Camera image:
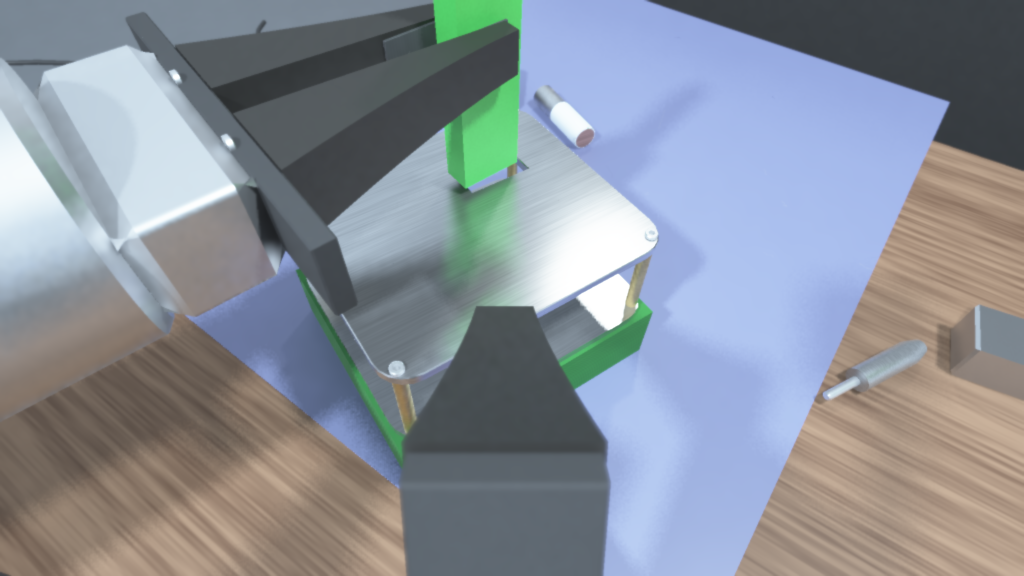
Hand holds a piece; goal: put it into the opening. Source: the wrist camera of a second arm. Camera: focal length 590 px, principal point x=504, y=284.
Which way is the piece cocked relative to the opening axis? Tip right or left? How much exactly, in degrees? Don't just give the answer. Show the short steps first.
Tip at x=482, y=169
50 mm back along its center line: x=479, y=47
If it were straight, that would be at x=480, y=47
The difference has a component of 0.8 px left
At about 3.12 px/mm, that's 0.8 / 3.12 = 0.3 mm
Its top leans asin(0.3 / 50) = 0° that way
Answer: 0°
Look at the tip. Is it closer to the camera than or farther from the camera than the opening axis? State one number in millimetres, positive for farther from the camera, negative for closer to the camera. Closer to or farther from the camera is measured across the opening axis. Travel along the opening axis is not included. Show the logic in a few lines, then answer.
Tip at x=482, y=169, opening at x=492, y=170
Gap along the axis ≈ 3.0 mm
Pushed straight in, it lands at x=482, y=175
Its miss has a component of 4.0 px closer to the camera
Scale that way ≈ 1.69 px/mm
Offset = 4.0 / 1.69 = 2.4 mm
Answer: -2.4
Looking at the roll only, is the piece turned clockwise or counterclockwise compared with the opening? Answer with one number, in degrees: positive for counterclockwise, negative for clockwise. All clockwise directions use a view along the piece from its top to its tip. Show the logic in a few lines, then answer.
Across its tip, its midline runs from x=458, y=181 to x=505, y=157
Matched to the opening, that would run from x=457, y=179 to x=507, y=158
So it's rolled about 5° counterclockwise
Answer: 5
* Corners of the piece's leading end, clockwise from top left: x=451, y=174, x=498, y=151, x=513, y=163, x=466, y=188
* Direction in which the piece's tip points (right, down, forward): [-0.01, 0.62, 0.78]
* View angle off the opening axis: 50°
